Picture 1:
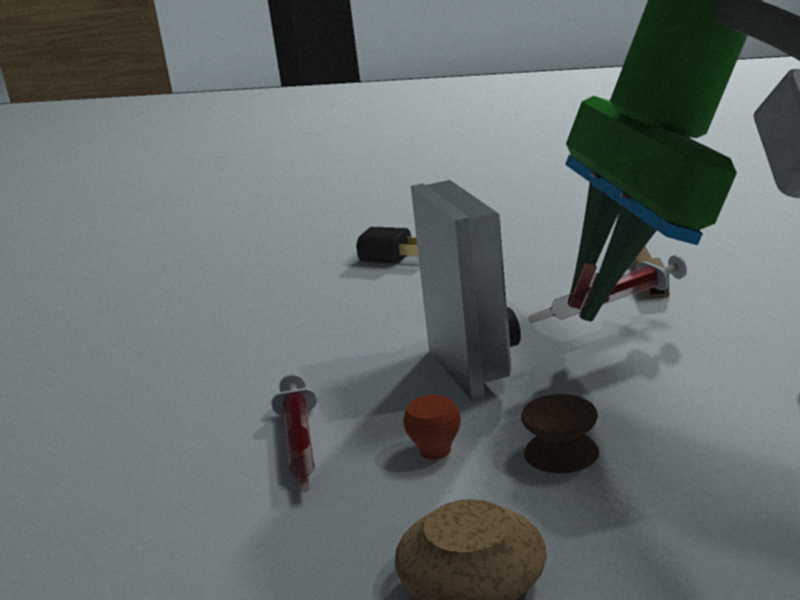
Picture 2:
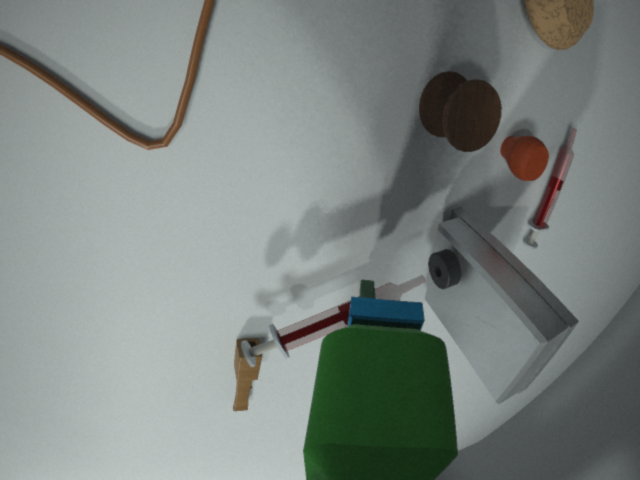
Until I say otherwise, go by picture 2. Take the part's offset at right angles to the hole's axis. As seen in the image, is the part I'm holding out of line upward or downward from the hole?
downward
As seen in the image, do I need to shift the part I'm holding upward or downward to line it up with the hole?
upward
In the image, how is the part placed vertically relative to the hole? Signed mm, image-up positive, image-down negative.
-1 mm
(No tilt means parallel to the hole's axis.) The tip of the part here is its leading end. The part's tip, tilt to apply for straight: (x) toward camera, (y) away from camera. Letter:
y
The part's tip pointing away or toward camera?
toward
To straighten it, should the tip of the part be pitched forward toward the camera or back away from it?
The tip should be pitched back away from the camera.
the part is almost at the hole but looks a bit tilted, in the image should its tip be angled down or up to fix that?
its tip should be angled down.
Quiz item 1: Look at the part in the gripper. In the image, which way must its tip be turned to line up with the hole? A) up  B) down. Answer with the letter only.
B
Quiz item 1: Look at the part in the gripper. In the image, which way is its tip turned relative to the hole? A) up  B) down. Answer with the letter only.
A
